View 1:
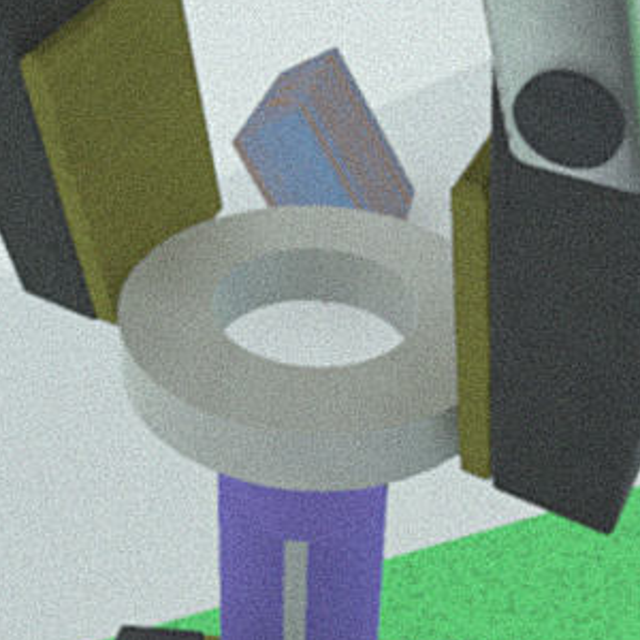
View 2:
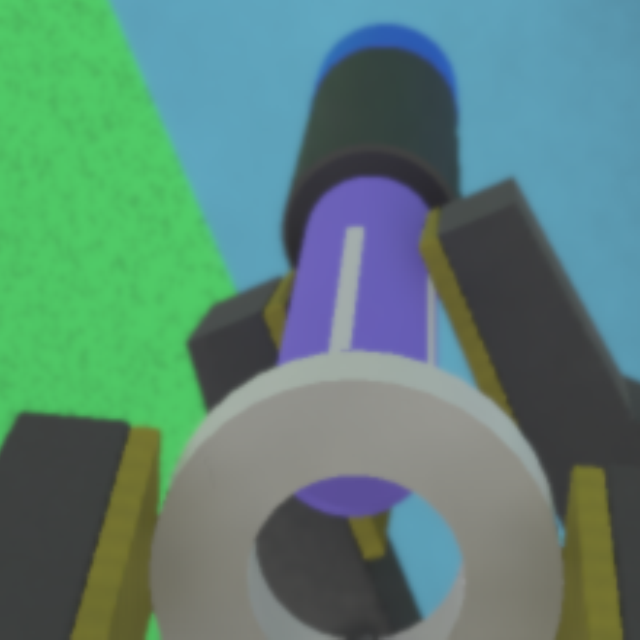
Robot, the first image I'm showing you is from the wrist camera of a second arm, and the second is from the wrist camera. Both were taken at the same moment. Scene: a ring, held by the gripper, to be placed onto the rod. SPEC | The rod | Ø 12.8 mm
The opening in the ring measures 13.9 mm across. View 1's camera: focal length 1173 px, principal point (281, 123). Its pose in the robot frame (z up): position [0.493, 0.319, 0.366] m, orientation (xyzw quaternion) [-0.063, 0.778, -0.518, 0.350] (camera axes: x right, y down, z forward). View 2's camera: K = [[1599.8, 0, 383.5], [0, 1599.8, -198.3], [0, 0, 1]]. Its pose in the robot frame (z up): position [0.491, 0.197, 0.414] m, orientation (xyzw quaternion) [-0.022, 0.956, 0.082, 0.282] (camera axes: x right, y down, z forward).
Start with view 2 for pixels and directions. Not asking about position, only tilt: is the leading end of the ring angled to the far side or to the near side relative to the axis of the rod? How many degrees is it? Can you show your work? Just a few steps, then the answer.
Leading end at (359, 541)
10 mm back along its center line: (351, 631)
If it were straight, that would be at (351, 634)
The difference has a component of 2.7 px to the near side
At about 15.66 px/mm, that's 2.7 / 15.66 = 0.2 mm
Its back end leans asin(0.2 / 10) = 1° that way, so its leading end points to the far side
So: 1° to the far side
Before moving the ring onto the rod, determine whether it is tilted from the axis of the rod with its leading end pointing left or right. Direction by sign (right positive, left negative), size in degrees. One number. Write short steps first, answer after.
Leading end at (359, 541)
10 mm back along its center line: (351, 631)
If it were straight, that would be at (351, 634)
The difference has a component of 0.1 px right
At about 16.63 px/mm, that's 0.1 / 16.63 = 0.0 mm
Its back end leans asin(0.0 / 10) = 0° that way
So: 0
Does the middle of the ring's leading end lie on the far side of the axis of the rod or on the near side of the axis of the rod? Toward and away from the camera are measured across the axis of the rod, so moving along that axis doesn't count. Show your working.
View 2: leading end at (359, 541), rod at (350, 444)
View 1: leading end at (312, 357), rod at (303, 460)
Let g be the gap along the axis, d the offset away from view 2's camera, and s the offset to the right in view 2
s ≈ 1.2 mm
In view 2 it looks 5.9 mm out along the axis: 0.47 g + 0.89 d - 0.01 s = 5.9
In view 1 it looks 6.8 mm out along the axis: 0.74 g - 0.58 d - 0.35 s = 6.8
Solving: g = 10.6 mm, d = 1.1 mm
So: far side
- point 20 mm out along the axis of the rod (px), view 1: (308, 230)
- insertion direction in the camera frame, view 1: [-0.01, 0.89, 0.45]
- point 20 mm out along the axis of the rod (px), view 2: (333, 609)
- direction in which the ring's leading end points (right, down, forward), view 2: [0.03, -0.08, 1.00]
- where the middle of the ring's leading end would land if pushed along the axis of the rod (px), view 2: (365, 459)
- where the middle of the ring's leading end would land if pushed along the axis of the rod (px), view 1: (309, 475)
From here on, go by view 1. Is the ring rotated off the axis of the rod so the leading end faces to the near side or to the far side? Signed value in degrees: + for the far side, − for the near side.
-1
